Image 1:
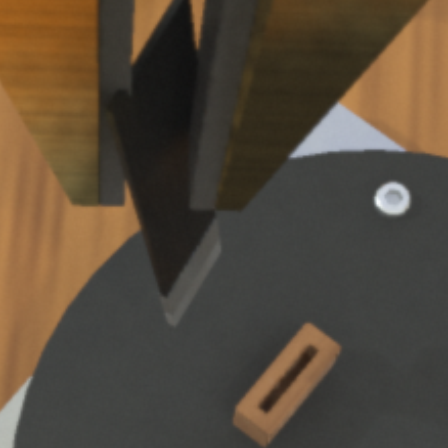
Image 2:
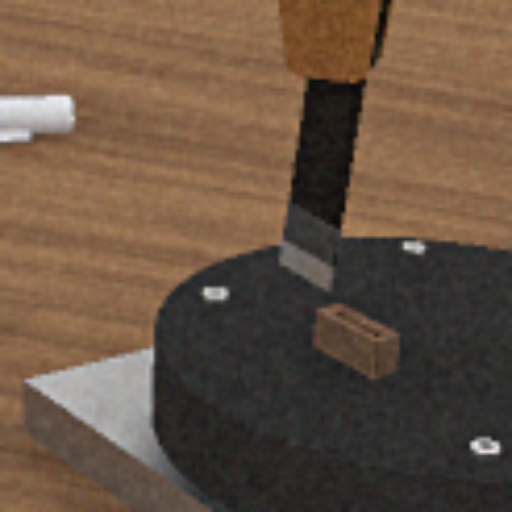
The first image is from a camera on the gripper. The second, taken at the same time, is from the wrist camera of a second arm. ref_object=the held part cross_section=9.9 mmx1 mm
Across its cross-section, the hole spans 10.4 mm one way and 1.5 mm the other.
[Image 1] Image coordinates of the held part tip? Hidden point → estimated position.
(194,287)
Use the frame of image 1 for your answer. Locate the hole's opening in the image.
(288,377)
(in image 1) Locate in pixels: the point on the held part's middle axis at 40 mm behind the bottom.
(159,111)
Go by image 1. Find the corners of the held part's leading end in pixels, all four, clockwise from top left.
(213,247), (221,251), (175,326), (167,322)
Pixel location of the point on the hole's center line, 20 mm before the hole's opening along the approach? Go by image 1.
(313,315)
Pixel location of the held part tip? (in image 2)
(305,276)
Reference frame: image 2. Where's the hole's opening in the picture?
(358,322)
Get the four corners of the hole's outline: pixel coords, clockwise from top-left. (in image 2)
(332,311), (340,310), (383,333), (376,335)
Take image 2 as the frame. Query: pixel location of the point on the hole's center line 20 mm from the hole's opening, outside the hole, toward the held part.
(370,199)
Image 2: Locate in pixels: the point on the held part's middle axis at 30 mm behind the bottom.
(335,83)
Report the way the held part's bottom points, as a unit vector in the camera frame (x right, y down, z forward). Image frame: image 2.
[-0.16, 0.80, 0.58]
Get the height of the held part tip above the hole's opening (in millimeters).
11.1 mm
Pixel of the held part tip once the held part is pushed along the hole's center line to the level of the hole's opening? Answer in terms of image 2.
(299,345)
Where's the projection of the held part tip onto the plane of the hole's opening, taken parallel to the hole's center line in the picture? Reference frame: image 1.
(190,323)
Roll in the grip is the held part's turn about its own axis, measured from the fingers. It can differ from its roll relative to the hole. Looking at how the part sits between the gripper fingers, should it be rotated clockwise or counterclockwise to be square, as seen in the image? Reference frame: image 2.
Counterclockwise
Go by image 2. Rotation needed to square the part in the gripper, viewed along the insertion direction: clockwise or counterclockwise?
Counterclockwise
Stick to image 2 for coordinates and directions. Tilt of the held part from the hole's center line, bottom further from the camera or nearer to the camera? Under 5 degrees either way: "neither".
further
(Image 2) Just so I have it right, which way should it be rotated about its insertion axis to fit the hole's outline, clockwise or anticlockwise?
Clockwise
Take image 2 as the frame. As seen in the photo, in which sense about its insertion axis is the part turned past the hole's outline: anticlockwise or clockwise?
anticlockwise
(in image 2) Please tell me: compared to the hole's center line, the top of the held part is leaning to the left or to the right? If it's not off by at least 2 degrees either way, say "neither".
right
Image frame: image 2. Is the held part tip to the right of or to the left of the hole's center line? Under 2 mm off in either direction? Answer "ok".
left
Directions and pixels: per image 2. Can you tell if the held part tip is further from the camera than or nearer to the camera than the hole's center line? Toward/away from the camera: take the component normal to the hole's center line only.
nearer
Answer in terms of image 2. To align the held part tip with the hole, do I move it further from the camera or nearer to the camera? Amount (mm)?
further, 10.7 mm
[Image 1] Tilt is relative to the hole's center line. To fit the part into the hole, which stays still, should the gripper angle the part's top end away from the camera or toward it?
Angle the top end 5.8 degrees away from the camera.
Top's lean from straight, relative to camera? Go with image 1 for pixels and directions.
5.8° toward the camera.
